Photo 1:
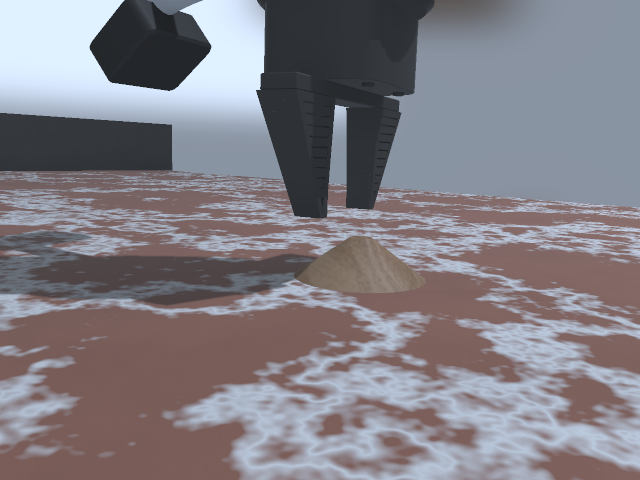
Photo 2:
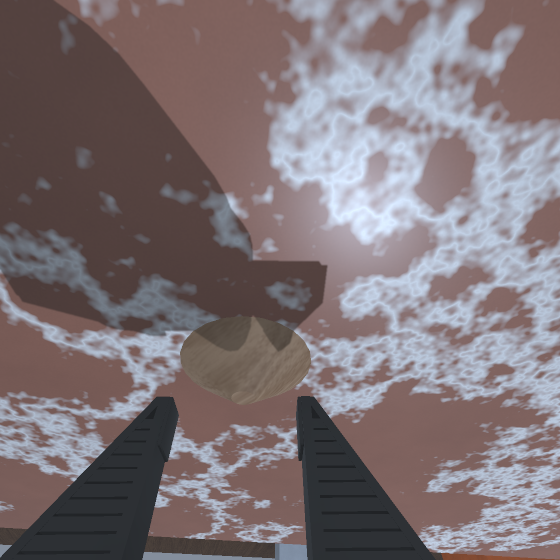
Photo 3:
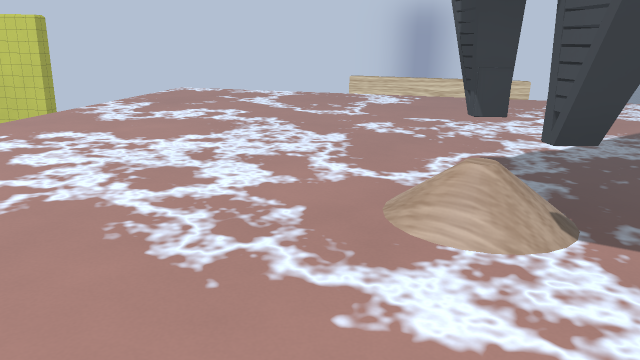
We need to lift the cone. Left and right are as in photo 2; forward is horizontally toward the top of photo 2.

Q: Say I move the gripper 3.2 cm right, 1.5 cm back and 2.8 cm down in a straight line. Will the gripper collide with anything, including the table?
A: Yes
